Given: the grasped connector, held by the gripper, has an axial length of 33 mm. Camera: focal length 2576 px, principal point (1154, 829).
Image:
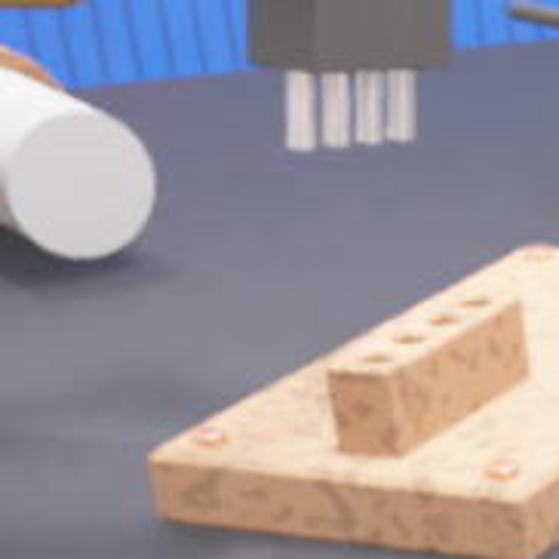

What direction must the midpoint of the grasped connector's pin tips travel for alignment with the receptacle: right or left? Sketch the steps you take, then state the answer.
Bottom at (352, 142), receptacle at (426, 328)
Gap along the axis ≈ 23.8 mm
Pushed straight in, it lands at (381, 330)
Its miss has a component of 44.7 px left
Scale that way ≈ 8.11 px/mm
Offset = 44.7 / 8.11 = 5.5 mm
Answer: Right
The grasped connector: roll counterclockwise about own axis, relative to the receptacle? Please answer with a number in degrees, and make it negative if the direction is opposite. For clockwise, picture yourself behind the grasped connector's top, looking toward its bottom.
4
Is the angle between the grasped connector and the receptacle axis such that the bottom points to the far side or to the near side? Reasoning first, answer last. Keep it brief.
Bottom at (352, 142)
10 mm back along its center line: (353, 58)
If it were straight, that would be at (339, 59)
The difference has a component of 2.1 px to the far side
At about 1.71 px/mm, that's 2.1 / 1.71 = 1.2 mm
Its top leans asin(1.2 / 10) = 7° that way, so its bottom points to the near side
Answer: Near side
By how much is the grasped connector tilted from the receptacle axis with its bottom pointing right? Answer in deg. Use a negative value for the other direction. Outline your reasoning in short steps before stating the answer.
Bottom at (352, 142)
10 mm back along its center line: (353, 58)
If it were straight, that would be at (339, 59)
The difference has a component of 13.8 px right
At about 8.54 px/mm, that's 13.8 / 8.54 = 1.6 mm
Its top leans asin(1.6 / 10) = 9° that way, so its bottom points left
Answer: -9
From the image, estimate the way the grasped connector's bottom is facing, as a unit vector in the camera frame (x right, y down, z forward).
[-0.11, 0.94, 0.32]
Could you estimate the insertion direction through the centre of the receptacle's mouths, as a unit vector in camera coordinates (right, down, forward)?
[0.01, 0.88, 0.48]
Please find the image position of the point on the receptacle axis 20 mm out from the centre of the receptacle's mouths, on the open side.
(403, 172)
